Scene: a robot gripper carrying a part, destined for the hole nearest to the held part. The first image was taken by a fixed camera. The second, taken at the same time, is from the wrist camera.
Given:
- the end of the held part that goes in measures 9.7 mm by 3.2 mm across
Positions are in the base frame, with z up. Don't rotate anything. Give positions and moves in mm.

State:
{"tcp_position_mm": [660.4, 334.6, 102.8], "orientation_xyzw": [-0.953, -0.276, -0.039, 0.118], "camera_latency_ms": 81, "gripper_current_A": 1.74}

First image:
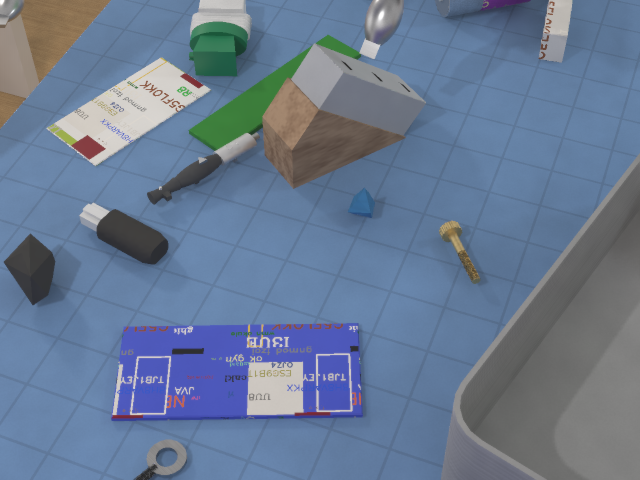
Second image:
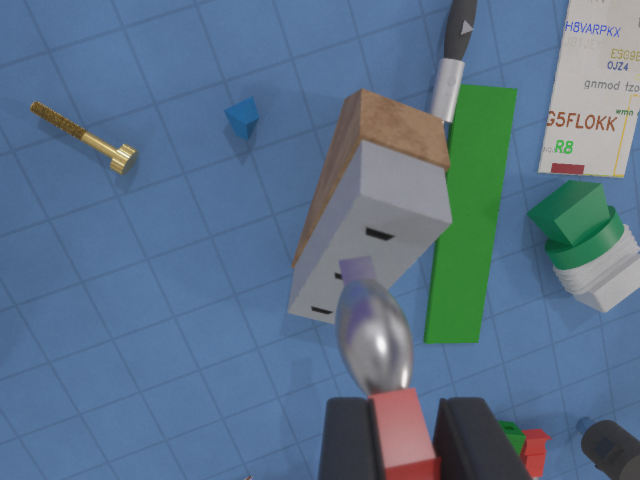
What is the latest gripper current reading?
1.74 A

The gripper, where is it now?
[660.4, 334.6, 102.8]
